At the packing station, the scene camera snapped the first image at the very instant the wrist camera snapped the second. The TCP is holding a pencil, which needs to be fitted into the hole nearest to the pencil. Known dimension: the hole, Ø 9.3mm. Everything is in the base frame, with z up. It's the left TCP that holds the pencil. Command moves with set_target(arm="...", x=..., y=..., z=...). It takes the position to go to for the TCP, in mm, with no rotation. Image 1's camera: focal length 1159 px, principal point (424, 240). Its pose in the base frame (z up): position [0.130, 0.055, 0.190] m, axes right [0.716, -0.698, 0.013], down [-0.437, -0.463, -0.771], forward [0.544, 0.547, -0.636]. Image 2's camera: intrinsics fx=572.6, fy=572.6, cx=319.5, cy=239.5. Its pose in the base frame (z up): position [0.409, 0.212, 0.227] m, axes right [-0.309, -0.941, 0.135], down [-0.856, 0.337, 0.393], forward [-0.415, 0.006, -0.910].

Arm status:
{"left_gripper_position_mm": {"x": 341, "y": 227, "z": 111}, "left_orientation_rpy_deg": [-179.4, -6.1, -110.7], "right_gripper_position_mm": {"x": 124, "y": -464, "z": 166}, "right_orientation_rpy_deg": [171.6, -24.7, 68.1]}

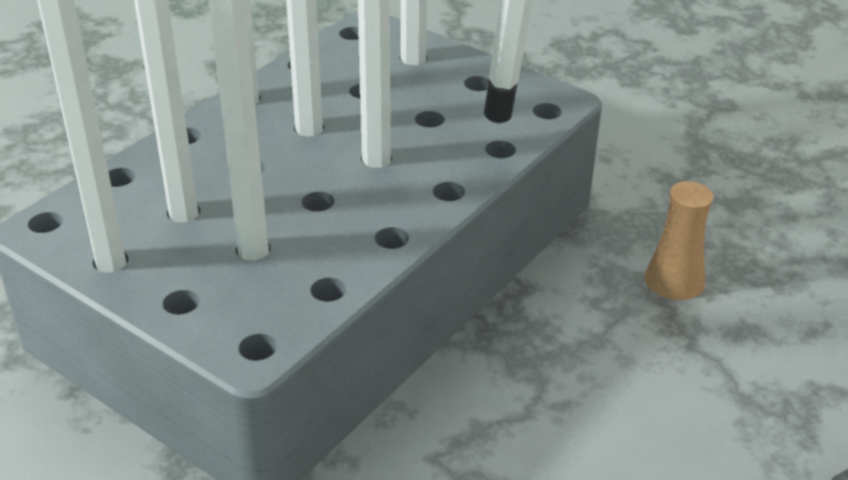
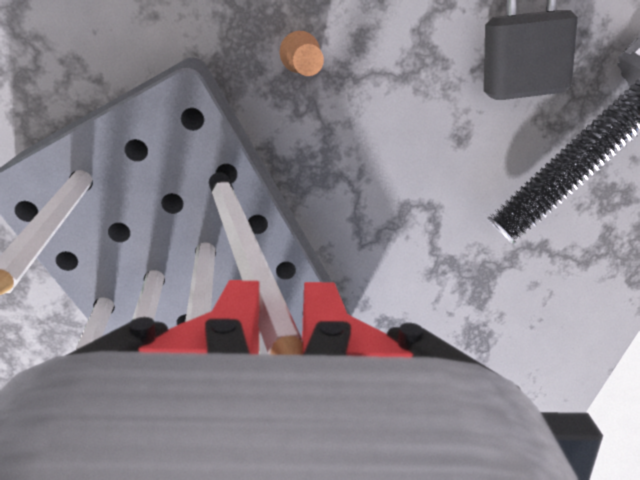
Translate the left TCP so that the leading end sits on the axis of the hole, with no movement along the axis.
set_target(arm="left", x=340, y=224, z=111)
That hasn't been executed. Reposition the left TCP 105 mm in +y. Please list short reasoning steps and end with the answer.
Now at {"x": 341, "y": 227, "z": 111}
Move by {"x": 0, "y": 105, "z": 0}
x: 341 + 0 = 341
y: 227 + 105 = 332
z: 111 + 0 = 111
Answer: set_target(arm="left", x=341, y=332, z=111)
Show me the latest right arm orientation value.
[171.6, -24.7, 68.1]
